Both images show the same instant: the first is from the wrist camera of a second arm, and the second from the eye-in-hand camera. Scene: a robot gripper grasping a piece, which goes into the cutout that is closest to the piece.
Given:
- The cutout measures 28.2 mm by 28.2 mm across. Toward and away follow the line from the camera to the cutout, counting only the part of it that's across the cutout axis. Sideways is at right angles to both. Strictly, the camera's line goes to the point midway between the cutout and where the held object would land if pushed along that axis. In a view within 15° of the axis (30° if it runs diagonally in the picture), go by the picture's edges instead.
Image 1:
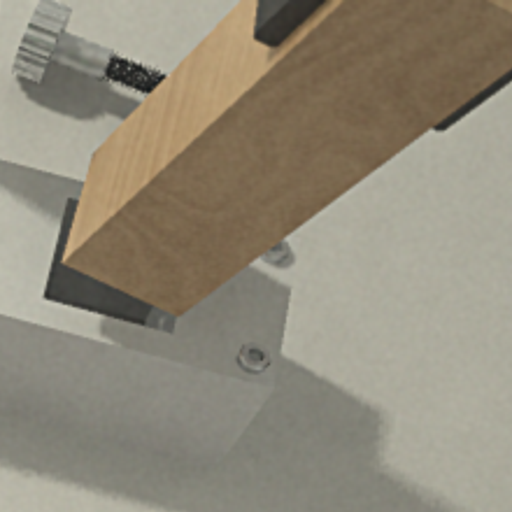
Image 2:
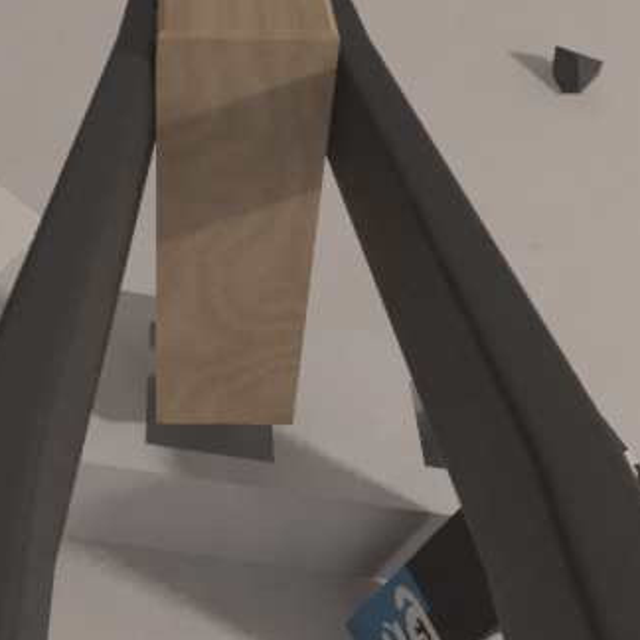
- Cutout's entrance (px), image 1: (119, 264)
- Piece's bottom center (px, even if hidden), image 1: (132, 237)
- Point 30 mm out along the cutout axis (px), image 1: (165, 169)
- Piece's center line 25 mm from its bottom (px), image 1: (200, 176)
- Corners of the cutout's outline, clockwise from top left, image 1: (68, 197), (194, 230), (172, 334), (42, 298)
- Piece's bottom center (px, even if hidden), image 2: (221, 367)
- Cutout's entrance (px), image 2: (209, 388)
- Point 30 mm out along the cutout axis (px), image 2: (251, 313)
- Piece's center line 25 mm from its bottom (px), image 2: (226, 288)
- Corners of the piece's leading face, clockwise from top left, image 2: (163, 317), (275, 318), (286, 422), (161, 421)
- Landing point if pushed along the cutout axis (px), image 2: (209, 388)
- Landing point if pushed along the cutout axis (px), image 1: (119, 264)
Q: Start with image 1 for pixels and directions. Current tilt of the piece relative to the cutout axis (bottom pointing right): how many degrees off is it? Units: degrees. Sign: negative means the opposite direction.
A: -16
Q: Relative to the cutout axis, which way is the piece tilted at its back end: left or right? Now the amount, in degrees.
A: 16° right
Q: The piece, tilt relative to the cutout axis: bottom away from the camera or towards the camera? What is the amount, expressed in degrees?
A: 3° away
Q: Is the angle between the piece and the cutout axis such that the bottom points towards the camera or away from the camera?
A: Away
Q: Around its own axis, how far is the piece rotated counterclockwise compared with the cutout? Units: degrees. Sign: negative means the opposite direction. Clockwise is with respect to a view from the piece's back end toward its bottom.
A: 0
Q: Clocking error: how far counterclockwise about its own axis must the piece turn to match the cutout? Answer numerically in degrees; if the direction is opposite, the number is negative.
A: 0
